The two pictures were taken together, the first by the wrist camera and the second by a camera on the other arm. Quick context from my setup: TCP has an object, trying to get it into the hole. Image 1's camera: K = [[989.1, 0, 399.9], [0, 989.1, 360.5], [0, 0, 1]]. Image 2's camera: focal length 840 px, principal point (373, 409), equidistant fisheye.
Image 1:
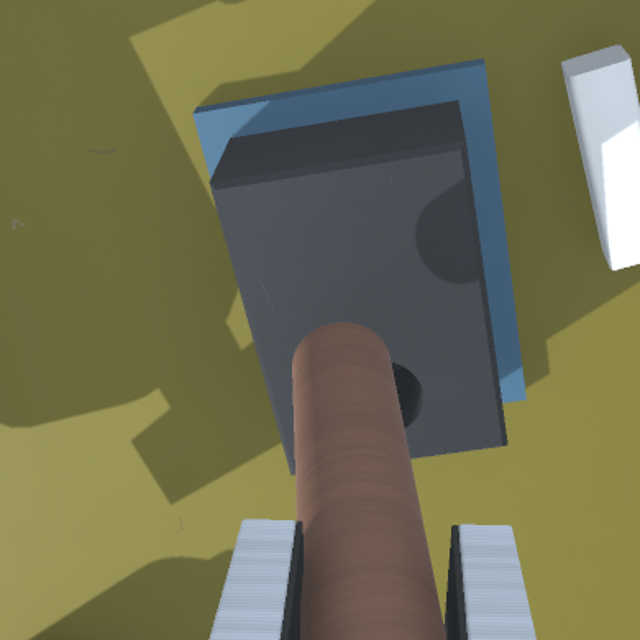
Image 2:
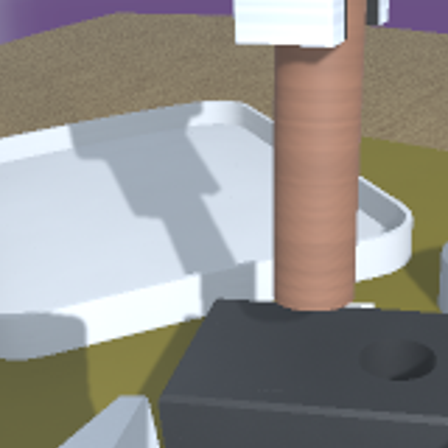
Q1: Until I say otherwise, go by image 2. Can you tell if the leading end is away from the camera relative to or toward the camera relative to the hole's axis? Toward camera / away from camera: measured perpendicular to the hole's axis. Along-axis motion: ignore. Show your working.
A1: Image 2: leading end at (313, 295), hole at (397, 358)
Image 1: leading end at (341, 365), hole at (379, 398)
Let g be the gap along the axis, d the offset away from image 2's camera, and s the offset to the right in image 2
s ≈ -20.0 mm
In image 2 it looks 13.9 mm out along the axis: 0.85 g + 0.53 d + 0.03 s = 13.9
In image 1 it looks -7.4 mm across the axis (right is positive): 0.95 d + 0.32 s = -7.4
Solving: g = 17.7 mm, d = -1.1 mm
=> Toward
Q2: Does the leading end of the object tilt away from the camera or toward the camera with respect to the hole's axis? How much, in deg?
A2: Toward, 6°
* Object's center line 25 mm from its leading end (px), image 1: (350, 440)
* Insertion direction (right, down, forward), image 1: [0.00, -0.51, 0.86]
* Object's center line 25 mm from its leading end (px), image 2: (315, 190)
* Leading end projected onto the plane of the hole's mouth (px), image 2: (315, 360)
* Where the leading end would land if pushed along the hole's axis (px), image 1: (345, 321)
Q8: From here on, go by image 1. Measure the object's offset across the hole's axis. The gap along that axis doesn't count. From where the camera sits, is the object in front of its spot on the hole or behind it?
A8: in front
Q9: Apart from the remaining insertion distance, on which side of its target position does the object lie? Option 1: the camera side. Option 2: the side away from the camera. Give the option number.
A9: 1
